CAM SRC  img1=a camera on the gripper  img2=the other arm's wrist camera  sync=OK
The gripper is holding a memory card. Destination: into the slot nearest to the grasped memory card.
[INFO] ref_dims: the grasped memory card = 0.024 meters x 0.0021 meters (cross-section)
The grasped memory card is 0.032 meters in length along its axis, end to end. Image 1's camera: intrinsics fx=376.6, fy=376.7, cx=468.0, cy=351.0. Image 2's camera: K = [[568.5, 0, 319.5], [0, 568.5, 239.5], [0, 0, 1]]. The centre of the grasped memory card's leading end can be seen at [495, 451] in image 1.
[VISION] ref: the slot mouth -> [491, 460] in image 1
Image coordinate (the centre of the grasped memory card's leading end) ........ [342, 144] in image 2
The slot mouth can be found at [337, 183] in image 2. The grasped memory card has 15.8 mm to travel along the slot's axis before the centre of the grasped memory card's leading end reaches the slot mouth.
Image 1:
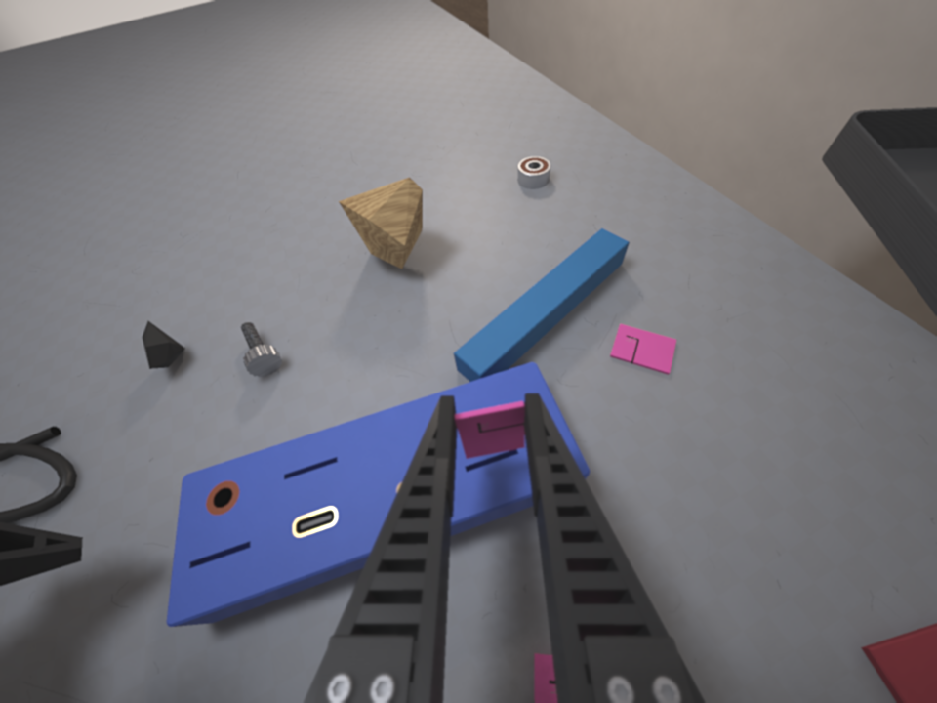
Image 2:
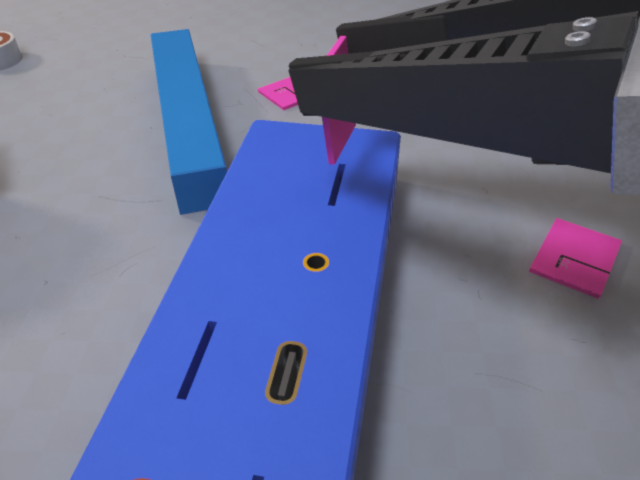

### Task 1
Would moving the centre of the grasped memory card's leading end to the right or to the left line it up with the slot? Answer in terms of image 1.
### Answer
Left

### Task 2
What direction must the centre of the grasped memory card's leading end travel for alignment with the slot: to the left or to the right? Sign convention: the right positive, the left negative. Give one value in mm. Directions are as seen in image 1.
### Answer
-2

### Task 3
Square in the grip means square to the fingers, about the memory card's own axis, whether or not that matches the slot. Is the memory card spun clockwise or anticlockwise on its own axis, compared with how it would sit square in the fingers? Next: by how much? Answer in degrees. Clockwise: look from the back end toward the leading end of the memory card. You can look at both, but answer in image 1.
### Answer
Anticlockwise, 9°

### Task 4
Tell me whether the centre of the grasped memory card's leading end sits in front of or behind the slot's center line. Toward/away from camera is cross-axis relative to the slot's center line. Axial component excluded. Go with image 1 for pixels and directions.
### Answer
In front

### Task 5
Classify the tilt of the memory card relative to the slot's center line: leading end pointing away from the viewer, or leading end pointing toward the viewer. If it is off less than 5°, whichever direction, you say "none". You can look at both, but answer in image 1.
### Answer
Toward

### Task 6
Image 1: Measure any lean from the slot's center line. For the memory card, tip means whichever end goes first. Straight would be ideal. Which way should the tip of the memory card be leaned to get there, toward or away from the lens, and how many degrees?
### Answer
Away from the lens, 7°

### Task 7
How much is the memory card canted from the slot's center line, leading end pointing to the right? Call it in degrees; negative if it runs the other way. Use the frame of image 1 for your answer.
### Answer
2

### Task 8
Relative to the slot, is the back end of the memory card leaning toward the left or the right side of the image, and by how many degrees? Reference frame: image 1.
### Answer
Toward the left side, 2 degrees

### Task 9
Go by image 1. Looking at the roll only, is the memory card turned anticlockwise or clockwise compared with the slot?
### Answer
Clockwise

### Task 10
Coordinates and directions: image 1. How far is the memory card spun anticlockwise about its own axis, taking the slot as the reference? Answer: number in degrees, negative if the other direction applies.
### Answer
-8
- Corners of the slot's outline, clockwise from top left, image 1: [464, 466], [516, 448], [518, 453], [466, 472]
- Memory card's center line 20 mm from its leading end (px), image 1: [491, 427]
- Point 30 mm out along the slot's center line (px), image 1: [489, 435]
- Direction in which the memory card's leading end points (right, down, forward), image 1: [0.12, 0.64, 0.76]
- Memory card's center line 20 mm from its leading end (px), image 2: [336, 89]
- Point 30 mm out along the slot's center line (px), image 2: [337, 108]
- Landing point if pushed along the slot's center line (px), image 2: [342, 182]
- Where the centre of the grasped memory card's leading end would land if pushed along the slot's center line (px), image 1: [496, 462]

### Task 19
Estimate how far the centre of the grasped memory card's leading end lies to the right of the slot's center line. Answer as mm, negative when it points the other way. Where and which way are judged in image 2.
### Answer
2

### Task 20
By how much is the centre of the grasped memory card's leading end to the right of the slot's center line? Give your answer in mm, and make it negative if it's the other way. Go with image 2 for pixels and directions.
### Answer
2
